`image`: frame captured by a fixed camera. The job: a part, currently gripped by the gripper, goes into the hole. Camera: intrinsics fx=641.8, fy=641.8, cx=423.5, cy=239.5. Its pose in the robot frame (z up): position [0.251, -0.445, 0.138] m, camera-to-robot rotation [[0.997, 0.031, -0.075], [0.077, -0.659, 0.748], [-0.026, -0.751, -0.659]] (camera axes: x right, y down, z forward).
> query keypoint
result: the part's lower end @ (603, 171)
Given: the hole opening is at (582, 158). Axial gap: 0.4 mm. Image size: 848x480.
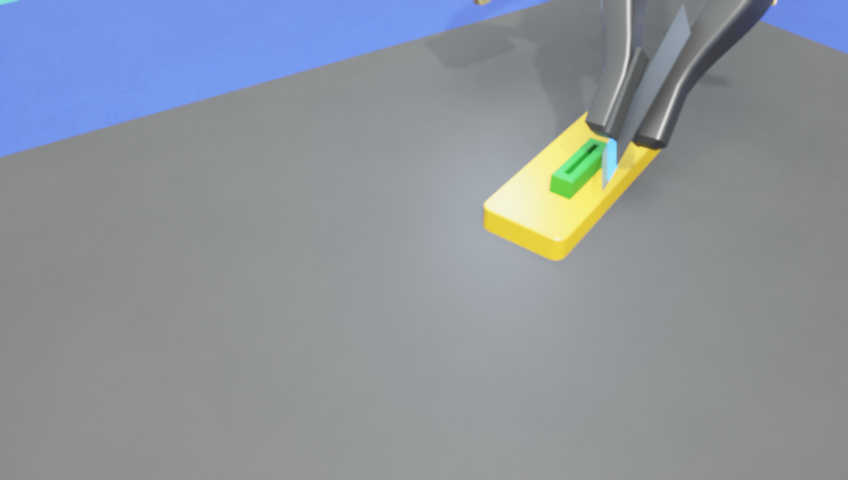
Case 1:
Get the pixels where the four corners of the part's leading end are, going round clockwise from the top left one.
(602, 153), (604, 154), (603, 189), (601, 189)
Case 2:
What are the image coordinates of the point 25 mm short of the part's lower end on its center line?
(638, 106)
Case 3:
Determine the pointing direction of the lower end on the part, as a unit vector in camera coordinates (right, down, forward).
[-0.23, 0.69, 0.69]
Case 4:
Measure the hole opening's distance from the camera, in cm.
22.1 cm
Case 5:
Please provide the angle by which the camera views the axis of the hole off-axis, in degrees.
57
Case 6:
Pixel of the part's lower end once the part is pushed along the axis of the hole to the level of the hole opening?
(602, 172)
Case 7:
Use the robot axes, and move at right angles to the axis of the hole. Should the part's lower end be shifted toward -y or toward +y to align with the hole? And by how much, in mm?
7.8 mm +y
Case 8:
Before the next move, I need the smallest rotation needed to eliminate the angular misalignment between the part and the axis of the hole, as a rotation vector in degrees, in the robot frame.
[-3, -15, 0]
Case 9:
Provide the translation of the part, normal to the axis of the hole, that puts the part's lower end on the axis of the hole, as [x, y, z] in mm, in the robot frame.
[-5.7, 7.8, 0.0]
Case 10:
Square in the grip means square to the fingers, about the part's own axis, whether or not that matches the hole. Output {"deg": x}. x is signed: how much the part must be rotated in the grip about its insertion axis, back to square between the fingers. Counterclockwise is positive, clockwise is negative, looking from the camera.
{"deg": -28}
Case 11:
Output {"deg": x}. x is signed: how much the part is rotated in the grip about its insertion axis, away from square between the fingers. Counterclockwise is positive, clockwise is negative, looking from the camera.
{"deg": 28}
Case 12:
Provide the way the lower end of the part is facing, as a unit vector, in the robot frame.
[-0.26, 0.05, -0.97]
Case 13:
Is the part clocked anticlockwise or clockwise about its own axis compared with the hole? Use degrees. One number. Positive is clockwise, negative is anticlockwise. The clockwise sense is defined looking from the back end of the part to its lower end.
-26
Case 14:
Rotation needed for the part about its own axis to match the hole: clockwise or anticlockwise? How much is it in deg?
26° clockwise
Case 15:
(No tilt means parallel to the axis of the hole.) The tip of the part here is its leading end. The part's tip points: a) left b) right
a
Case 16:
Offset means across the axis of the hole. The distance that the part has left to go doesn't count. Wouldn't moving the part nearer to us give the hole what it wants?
No
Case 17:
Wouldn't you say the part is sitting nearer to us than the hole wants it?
Yes
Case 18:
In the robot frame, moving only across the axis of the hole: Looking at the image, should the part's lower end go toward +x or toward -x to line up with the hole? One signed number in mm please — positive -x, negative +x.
+5.7
